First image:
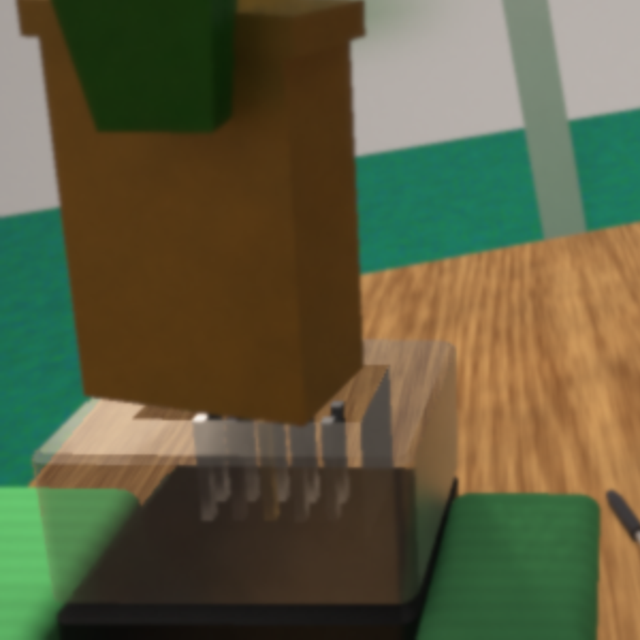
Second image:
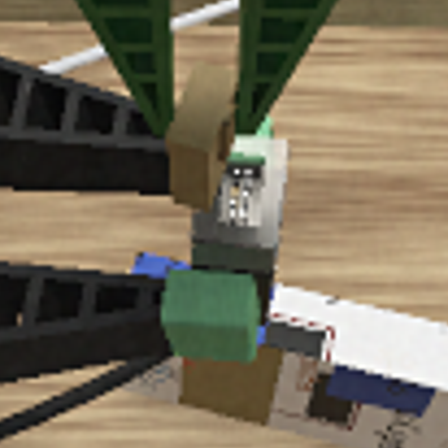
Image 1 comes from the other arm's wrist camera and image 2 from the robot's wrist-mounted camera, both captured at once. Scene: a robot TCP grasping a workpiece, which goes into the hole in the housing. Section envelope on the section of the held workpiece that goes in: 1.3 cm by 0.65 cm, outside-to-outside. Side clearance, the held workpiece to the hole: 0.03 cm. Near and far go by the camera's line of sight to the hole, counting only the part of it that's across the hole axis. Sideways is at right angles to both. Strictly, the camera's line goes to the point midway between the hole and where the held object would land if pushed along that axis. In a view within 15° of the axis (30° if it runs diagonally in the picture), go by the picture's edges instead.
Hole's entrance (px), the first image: (268,390)
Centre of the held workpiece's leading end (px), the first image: (230,385)
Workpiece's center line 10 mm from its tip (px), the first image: (216,220)
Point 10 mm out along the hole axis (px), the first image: (257,246)
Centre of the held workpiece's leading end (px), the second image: (202,175)
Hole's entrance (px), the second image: (240,188)
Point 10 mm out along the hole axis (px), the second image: (242,159)
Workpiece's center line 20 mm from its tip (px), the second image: (202,112)
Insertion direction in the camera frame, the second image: [0.01, 0.41, 0.91]
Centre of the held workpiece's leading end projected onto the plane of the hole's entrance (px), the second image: (202,187)
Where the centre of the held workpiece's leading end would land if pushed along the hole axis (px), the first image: (235,448)
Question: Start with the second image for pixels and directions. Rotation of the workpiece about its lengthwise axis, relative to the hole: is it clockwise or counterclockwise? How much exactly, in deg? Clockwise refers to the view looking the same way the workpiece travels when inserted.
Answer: Clockwise, 11.4 degrees
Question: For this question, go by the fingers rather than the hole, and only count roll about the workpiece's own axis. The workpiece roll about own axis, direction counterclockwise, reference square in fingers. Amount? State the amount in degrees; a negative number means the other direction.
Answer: -18.1
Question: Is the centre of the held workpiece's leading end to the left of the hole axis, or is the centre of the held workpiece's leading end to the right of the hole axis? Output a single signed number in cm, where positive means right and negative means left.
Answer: -0.65
